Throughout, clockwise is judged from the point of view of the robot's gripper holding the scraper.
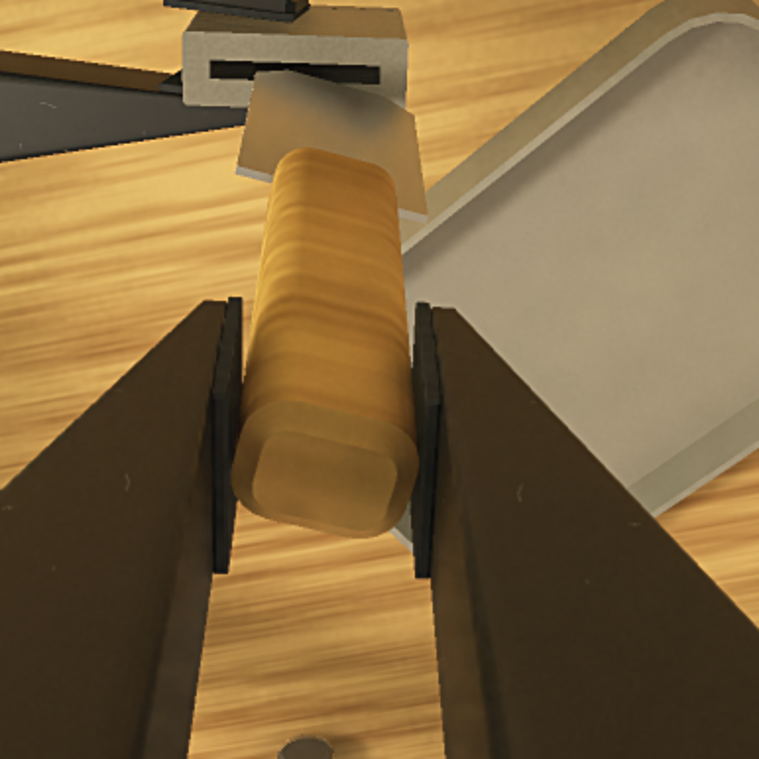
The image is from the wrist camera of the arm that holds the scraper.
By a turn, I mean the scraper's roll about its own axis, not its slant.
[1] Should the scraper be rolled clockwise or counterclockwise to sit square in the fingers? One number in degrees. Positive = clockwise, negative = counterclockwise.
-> -13
